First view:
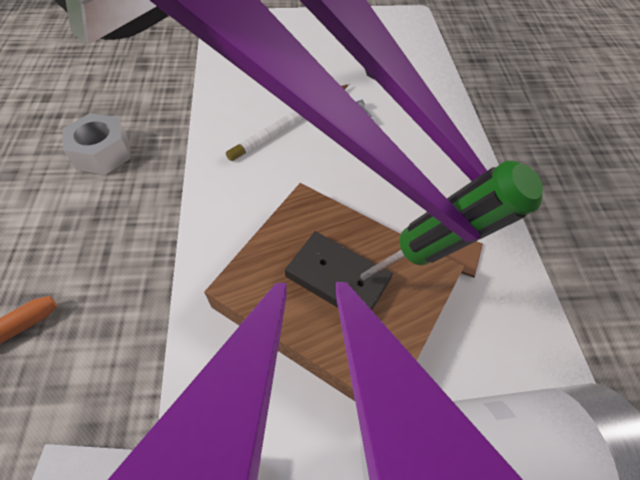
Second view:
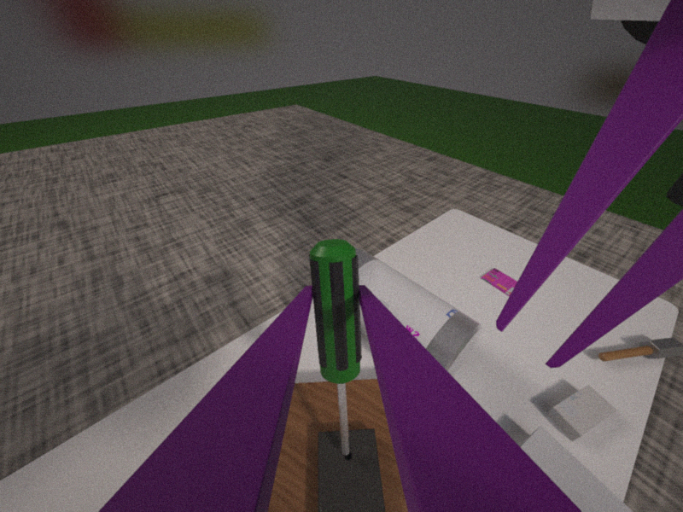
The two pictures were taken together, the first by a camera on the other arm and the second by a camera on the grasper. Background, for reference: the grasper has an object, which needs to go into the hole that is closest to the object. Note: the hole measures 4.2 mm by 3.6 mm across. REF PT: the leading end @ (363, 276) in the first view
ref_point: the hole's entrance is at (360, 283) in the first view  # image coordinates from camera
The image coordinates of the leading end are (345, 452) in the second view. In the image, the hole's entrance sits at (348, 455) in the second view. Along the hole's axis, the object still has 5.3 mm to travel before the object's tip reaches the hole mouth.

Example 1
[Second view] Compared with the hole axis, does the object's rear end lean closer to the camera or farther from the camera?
Farther

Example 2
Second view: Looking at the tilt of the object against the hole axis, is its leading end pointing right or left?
Right

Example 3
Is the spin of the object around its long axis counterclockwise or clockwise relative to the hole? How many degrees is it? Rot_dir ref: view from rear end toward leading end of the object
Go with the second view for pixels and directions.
Can't tell exactly from this view: probably between 22 deg clockwise and 9 deg counterclockwise. A closer look or another angle would help.

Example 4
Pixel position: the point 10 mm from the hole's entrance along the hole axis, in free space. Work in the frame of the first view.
(362, 274)

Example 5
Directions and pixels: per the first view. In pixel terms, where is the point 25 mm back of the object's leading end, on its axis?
(387, 262)

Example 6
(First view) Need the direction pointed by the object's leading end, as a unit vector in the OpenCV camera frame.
[-0.37, 0.35, 0.86]

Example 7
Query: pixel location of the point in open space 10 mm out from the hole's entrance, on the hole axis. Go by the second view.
(348, 449)

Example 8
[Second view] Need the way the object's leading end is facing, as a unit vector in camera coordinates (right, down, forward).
[0.05, 0.95, 0.30]

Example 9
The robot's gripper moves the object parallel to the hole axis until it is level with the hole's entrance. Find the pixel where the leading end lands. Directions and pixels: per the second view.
(345, 455)

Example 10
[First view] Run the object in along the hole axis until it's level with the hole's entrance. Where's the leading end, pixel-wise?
(362, 281)
